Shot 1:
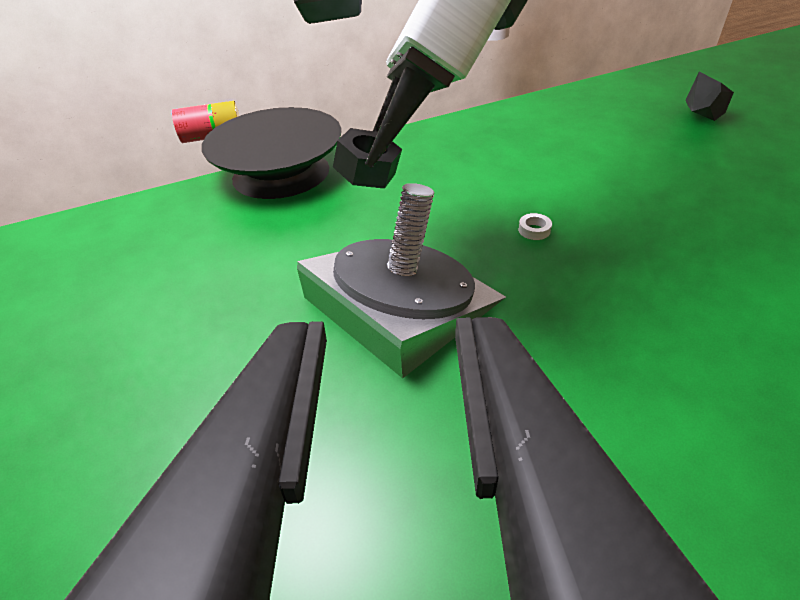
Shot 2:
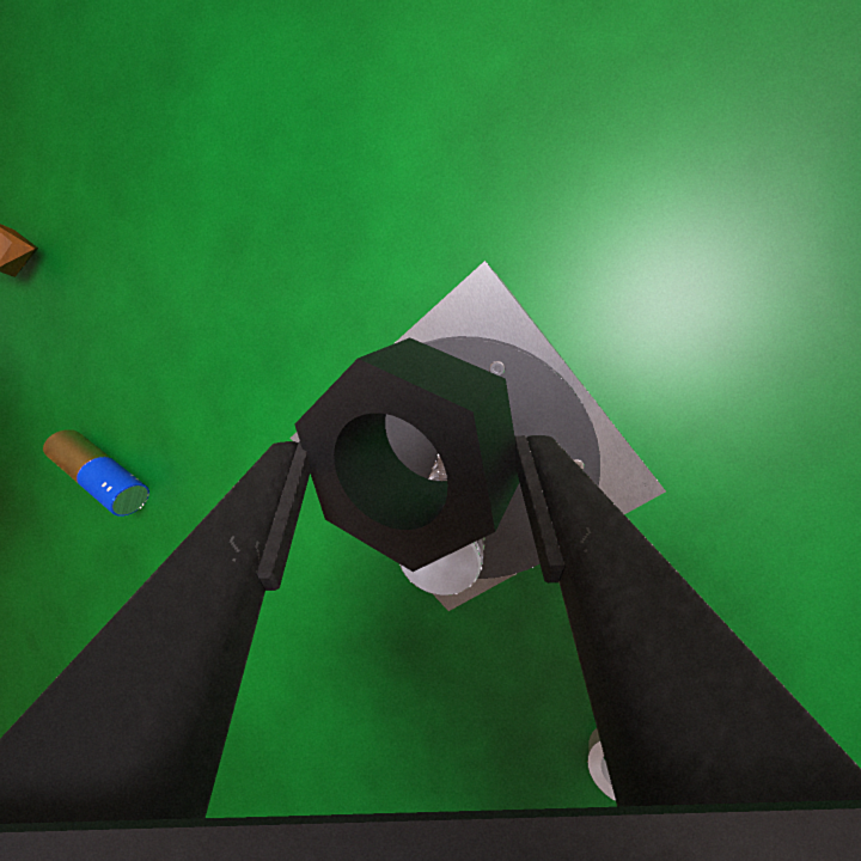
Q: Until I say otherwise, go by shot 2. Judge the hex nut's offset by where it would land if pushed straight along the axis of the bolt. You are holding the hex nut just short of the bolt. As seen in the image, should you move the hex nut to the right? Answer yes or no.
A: Yes
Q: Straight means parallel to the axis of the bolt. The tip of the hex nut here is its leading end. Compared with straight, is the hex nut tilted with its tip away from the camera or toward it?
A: It's tilted with its tip toward the camera.
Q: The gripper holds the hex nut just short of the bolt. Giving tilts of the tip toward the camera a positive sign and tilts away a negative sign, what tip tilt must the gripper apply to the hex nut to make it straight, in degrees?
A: -7°
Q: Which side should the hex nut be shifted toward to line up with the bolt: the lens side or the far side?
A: the far side
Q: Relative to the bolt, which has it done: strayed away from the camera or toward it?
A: toward
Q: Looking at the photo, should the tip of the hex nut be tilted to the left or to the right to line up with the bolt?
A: To the left.
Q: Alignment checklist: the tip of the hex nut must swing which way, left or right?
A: left
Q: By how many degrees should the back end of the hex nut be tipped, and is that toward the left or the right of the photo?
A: 12°, toward the right.
